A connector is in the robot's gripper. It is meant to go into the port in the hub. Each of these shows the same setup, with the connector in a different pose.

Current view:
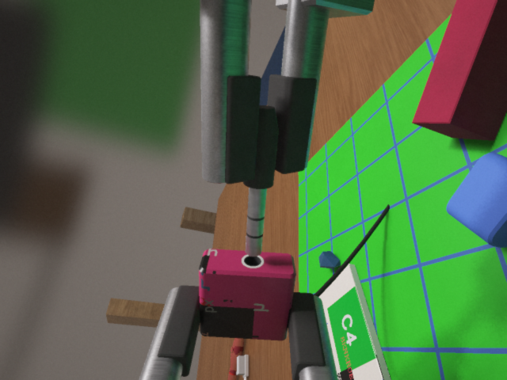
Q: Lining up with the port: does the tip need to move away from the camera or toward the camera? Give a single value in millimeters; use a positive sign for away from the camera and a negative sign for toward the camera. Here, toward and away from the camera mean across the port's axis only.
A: 0

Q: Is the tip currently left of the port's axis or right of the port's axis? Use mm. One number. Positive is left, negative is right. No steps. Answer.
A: 0

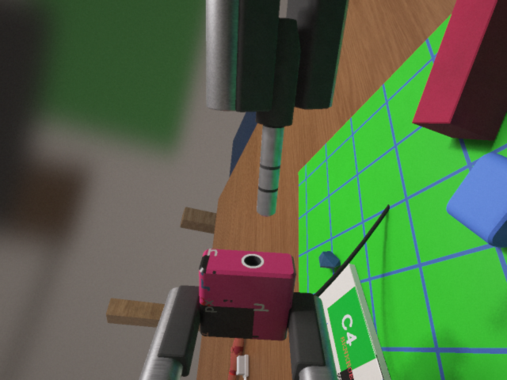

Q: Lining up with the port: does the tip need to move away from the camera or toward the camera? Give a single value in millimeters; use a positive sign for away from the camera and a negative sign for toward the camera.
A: 9

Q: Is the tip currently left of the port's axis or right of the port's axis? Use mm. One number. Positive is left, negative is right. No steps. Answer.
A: -3

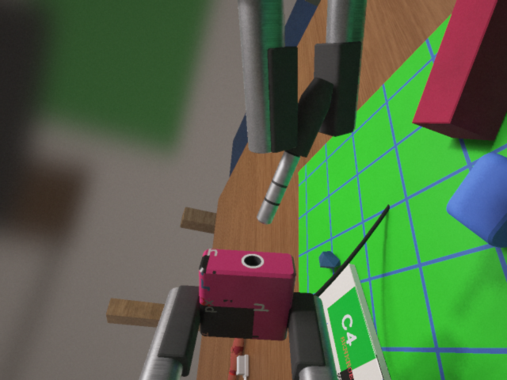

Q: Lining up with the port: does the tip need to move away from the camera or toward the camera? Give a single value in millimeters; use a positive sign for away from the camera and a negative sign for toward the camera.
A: -6

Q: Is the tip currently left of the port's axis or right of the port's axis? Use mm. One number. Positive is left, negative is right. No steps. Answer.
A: -3

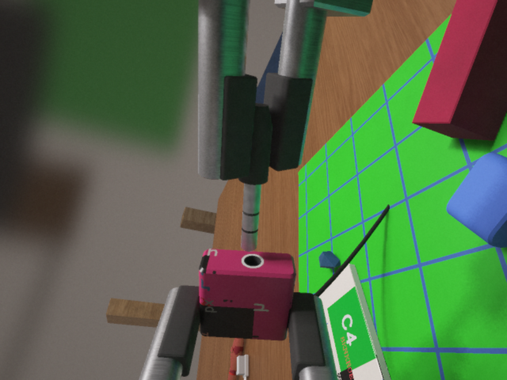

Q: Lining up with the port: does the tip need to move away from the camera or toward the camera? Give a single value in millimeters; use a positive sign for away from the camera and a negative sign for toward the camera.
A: -3

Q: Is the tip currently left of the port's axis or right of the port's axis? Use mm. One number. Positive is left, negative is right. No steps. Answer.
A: 2

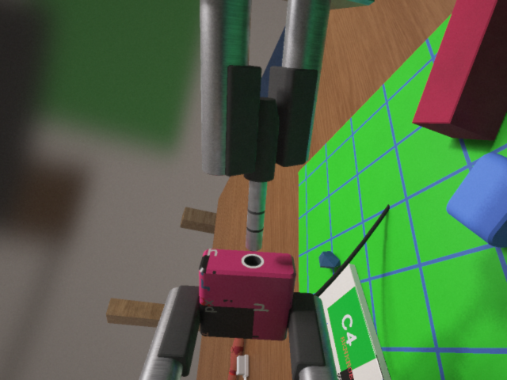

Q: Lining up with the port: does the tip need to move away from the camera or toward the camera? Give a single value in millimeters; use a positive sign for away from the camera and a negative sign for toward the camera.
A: 0

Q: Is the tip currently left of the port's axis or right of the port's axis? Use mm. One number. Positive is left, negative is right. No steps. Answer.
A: 0

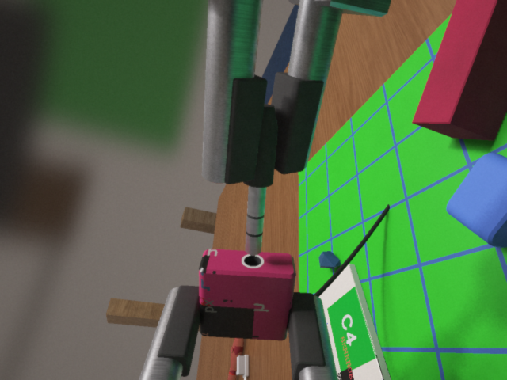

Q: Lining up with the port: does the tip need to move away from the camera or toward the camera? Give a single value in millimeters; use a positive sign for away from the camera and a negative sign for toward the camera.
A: 0

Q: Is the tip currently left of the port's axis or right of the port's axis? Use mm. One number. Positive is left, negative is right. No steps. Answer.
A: 0

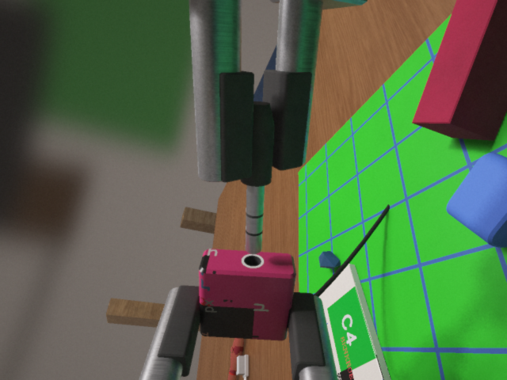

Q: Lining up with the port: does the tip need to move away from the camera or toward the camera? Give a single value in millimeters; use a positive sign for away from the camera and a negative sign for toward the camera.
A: 0

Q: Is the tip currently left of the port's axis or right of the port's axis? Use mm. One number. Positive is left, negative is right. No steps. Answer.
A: 0

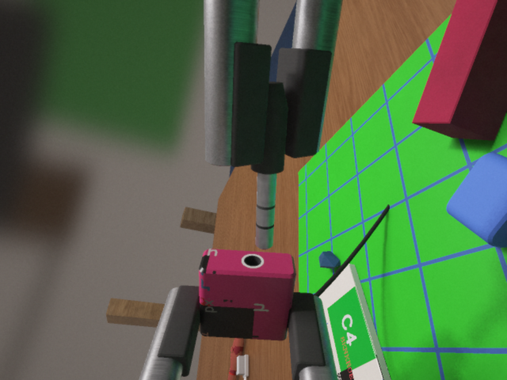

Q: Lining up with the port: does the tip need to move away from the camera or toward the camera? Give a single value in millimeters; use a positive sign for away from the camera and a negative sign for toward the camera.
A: 6

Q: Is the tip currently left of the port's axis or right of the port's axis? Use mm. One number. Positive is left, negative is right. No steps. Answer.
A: -4
